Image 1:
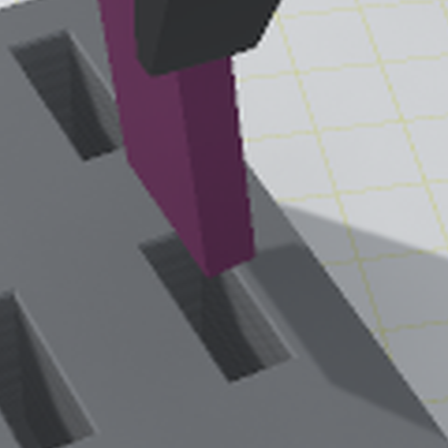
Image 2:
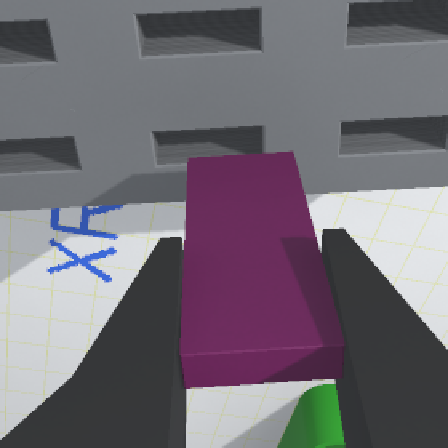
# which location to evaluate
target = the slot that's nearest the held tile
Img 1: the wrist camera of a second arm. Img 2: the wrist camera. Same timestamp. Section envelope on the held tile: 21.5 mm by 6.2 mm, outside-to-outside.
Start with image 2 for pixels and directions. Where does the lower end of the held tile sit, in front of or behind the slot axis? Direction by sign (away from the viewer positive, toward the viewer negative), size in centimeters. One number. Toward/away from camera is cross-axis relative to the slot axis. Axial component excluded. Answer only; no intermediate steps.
0.0
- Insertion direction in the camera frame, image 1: [-0.01, 0.64, 0.77]
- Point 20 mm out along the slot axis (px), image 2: (208, 200)
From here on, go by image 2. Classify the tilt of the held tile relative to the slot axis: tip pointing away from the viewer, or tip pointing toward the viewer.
Away
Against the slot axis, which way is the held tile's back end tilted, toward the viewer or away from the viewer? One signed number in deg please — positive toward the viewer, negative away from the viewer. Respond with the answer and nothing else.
6.5
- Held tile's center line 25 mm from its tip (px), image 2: (248, 231)
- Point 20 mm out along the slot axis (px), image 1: (218, 179)
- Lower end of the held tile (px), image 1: (190, 209)
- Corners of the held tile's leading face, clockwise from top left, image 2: (187, 157), (293, 150), (293, 178), (190, 184)
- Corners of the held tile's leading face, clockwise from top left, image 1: (127, 162), (173, 142), (256, 258), (208, 280)
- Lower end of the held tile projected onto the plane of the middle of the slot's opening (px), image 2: (239, 144)
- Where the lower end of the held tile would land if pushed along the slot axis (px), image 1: (190, 262)
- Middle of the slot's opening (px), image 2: (208, 147)
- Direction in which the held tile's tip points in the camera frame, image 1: [0.09, 0.61, 0.79]
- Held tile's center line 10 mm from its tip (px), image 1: (181, 150)
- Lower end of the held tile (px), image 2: (241, 167)
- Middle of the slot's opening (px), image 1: (216, 299)
